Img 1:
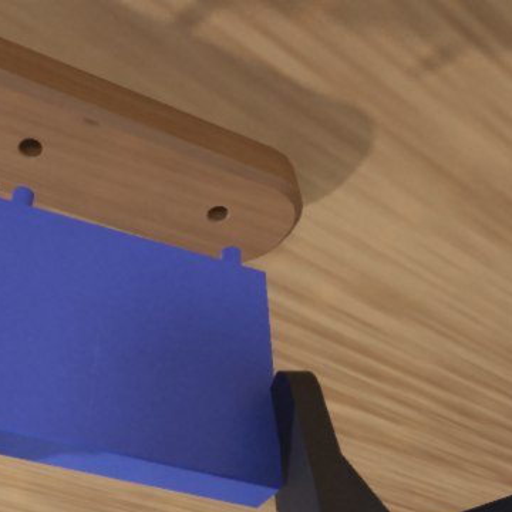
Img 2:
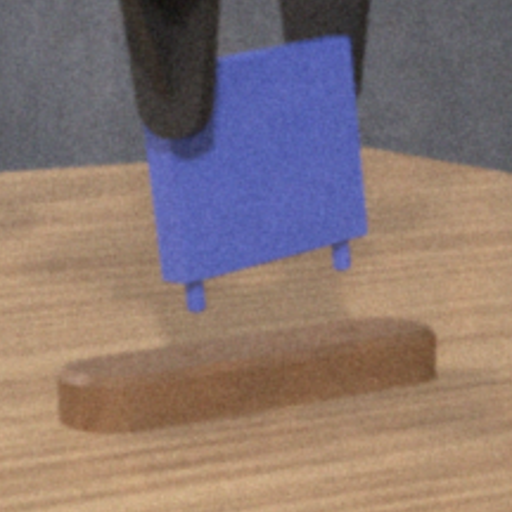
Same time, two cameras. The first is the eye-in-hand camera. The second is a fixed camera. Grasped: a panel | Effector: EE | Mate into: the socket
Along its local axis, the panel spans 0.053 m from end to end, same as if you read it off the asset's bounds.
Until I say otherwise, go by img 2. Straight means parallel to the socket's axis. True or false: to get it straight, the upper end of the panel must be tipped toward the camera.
False

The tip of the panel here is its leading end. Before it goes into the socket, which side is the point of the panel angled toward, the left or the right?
It's angled toward the right.

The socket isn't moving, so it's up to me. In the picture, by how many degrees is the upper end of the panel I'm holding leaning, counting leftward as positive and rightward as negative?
4°
